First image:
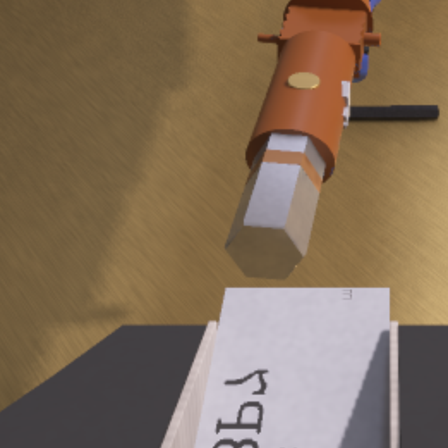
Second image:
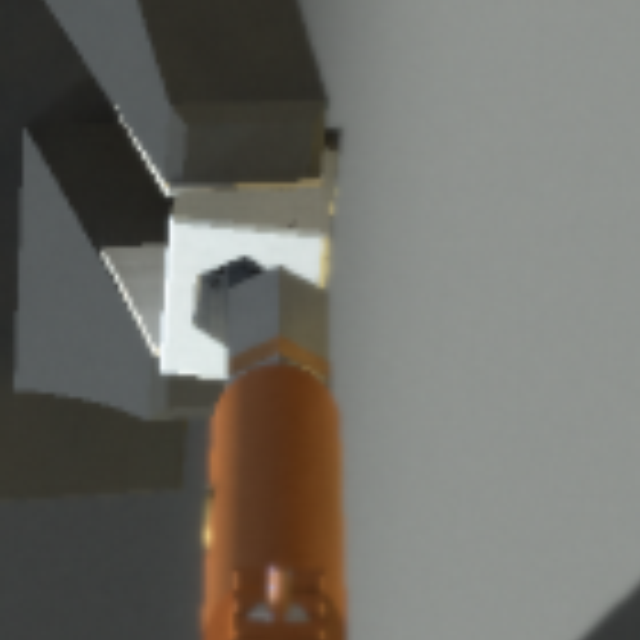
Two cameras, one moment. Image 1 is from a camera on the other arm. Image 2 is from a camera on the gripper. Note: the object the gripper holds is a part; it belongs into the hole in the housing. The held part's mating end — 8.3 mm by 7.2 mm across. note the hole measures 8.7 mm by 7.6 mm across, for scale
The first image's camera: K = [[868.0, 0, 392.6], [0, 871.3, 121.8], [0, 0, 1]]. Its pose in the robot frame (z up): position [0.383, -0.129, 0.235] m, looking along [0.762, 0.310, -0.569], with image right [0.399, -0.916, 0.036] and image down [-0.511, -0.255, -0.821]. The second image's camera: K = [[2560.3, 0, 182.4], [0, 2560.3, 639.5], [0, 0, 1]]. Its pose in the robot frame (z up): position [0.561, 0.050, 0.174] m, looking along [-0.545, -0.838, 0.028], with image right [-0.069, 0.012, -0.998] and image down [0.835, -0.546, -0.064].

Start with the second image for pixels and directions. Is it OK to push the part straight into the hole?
Not yet. Swing the part's rear end 4 degrees left and 4 degrees to the near side, pivoting on its tip. Twist it 3 degrees clockwise, as seen from its rear end. Move the part 2.8 mm left and 6.1 mm to the far side. Then push it straight in.
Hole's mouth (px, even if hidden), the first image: (311, 332)
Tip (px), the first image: (264, 253)
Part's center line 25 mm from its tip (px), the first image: (301, 119)
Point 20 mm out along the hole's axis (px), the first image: (325, 181)
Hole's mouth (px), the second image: (241, 305)
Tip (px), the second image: (277, 312)
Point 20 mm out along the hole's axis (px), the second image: (219, 425)
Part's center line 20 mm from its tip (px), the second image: (276, 461)
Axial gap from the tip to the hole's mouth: 12.6 mm
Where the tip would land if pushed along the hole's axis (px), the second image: (289, 241)
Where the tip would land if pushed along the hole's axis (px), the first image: (248, 356)
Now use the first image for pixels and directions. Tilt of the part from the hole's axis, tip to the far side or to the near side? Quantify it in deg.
4 degrees to the near side
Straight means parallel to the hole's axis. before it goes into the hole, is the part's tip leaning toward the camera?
yes
